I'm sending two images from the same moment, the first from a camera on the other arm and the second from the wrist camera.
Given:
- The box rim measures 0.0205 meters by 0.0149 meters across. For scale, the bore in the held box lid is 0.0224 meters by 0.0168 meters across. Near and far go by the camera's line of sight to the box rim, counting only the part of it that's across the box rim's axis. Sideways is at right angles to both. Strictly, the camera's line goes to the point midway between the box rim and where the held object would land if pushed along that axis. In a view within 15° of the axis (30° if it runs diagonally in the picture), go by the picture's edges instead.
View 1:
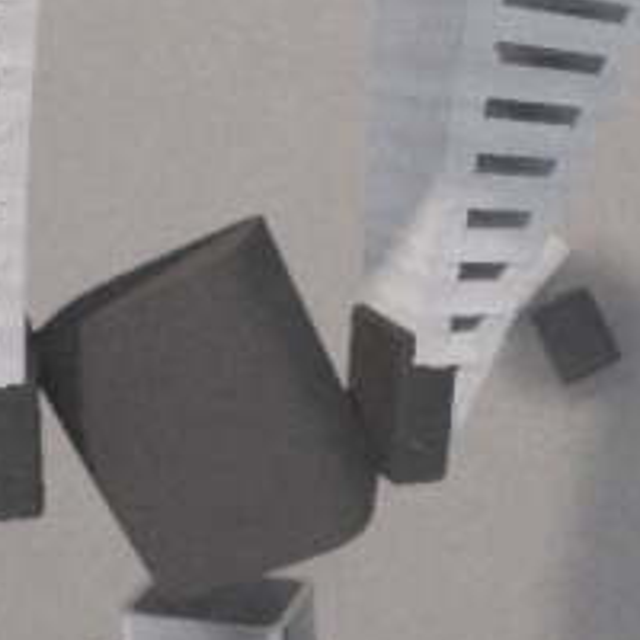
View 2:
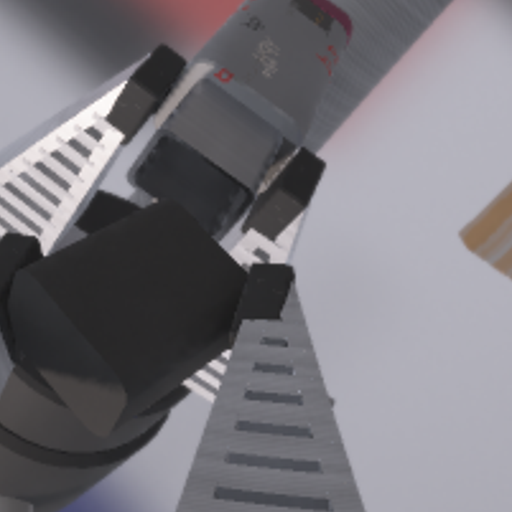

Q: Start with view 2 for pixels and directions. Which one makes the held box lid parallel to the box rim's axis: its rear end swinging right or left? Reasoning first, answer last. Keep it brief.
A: Leading end at (197, 273)
20 mm back along its center line: (109, 327)
If it were straight, that would be at (157, 350)
The difference has a component of 52.4 px left
At about 6.75 px/mm, that's 52.4 / 6.75 = 7.8 mm
Its rear end leans asin(7.8 / 20) = 23° that way, so its leading end points right
Answer: Right
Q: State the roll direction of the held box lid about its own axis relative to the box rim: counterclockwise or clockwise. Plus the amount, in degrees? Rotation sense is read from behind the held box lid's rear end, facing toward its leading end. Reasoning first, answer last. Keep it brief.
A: Across its leading end, its midline runs from (149, 221) to (249, 325)
Matched to the box rim, that would run from (151, 216) to (245, 329)
So it's rolled about 6° counterclockwise
Answer: Counterclockwise, 6°
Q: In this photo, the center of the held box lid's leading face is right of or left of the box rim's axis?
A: Right
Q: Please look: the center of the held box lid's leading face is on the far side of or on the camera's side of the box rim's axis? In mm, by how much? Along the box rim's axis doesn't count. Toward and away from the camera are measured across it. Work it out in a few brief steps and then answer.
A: View 2: leading end at (197, 273), box rim at (188, 187)
View 1: leading end at (273, 528), box rim at (217, 596)
Let g be the gap along the axis, d the offset away from view 2's camera, and s the offset to the right in view 2
s ≈ 8.6 mm
In view 2 it looks 11.4 mm out along the axis: 0.6 g + 0.8 d - 0.04 s = 11.4
In view 1 it looks 6.7 mm out along the axis: 0.9 g - 0.41 d - 0.12 s = 6.7
Solving: g = 11.4 mm, d = 6.1 mm
Answer: Far side, 6.1 mm
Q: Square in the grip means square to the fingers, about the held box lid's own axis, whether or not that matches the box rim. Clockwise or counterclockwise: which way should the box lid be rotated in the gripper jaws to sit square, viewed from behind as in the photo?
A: Counterclockwise
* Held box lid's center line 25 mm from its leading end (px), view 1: (163, 322)
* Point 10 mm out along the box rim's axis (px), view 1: (211, 516)
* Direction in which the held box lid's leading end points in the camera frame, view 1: [0.35, 0.86, 0.36]
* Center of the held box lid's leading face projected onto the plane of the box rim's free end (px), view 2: (217, 235)
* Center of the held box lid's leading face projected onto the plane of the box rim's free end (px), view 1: (279, 624)
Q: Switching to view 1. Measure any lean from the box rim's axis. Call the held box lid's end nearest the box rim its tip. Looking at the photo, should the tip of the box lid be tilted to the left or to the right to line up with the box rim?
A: To the left.
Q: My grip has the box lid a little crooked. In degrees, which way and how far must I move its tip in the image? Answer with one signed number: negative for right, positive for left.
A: 24°
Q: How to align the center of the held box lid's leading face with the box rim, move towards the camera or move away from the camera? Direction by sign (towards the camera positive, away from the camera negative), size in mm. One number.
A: -8.1
